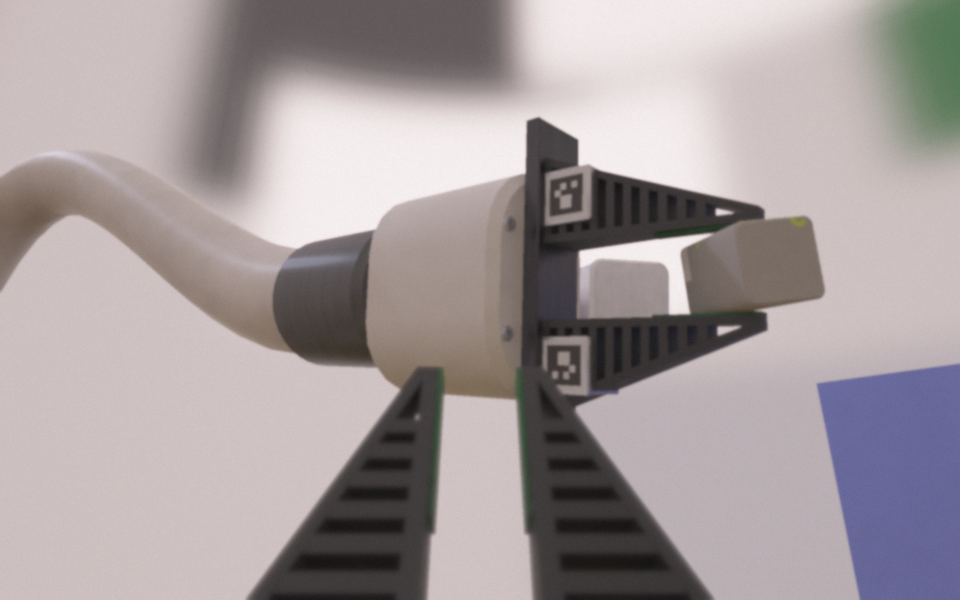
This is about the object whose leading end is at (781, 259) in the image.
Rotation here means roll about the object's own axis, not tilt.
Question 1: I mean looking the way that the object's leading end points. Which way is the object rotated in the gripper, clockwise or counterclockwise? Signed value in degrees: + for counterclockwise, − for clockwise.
-8.6
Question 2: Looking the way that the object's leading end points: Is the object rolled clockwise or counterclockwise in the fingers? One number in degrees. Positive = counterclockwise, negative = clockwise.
-8.6
